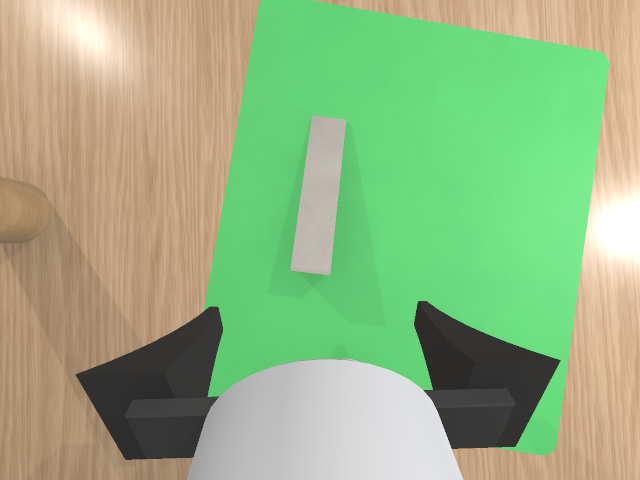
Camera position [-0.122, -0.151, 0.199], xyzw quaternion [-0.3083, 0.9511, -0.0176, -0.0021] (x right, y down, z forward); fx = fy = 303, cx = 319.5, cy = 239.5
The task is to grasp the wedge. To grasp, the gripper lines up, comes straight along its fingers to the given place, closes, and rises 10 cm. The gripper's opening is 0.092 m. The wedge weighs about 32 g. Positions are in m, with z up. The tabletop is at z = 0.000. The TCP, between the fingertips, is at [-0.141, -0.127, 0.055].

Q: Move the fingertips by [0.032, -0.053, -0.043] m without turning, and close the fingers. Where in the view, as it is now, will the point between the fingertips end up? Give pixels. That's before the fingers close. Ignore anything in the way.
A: [325, 200]

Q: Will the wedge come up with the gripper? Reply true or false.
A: true

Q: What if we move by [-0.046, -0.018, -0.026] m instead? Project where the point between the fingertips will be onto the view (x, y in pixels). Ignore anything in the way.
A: [403, 326]

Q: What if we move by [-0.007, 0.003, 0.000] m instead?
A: [328, 329]

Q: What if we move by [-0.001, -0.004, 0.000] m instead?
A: [326, 309]
